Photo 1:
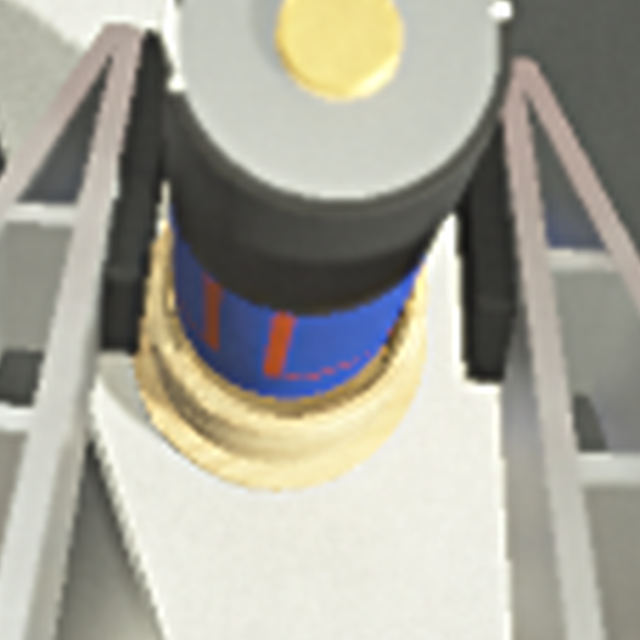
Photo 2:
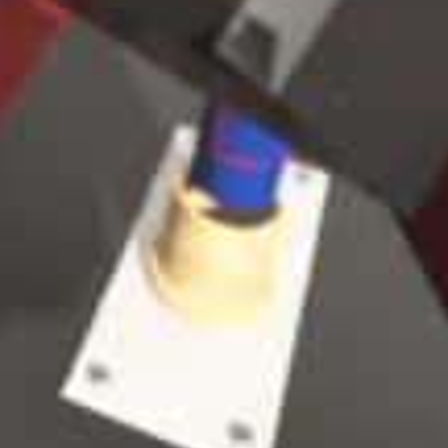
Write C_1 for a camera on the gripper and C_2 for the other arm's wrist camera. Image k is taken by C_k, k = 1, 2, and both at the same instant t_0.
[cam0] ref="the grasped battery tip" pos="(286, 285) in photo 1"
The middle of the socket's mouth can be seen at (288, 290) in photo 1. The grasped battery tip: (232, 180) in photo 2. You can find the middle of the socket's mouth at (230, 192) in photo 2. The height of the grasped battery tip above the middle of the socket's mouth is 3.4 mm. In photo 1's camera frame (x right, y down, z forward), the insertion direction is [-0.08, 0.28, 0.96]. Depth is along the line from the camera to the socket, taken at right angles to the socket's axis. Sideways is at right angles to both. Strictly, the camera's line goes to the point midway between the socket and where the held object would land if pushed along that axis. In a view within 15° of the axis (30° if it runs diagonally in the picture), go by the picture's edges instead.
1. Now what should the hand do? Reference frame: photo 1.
It's lined up and straight, so guide it straight in.
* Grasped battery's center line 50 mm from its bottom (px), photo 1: (321, 119)
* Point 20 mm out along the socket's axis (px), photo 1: (298, 237)
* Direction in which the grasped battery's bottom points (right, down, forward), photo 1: [-0.08, 0.27, 0.96]
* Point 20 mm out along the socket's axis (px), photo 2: (251, 116)
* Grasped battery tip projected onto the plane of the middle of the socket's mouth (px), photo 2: (228, 192)
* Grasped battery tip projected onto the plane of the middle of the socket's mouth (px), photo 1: (285, 294)
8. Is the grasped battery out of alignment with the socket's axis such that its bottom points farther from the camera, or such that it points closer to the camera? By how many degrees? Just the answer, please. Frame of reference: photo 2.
0°
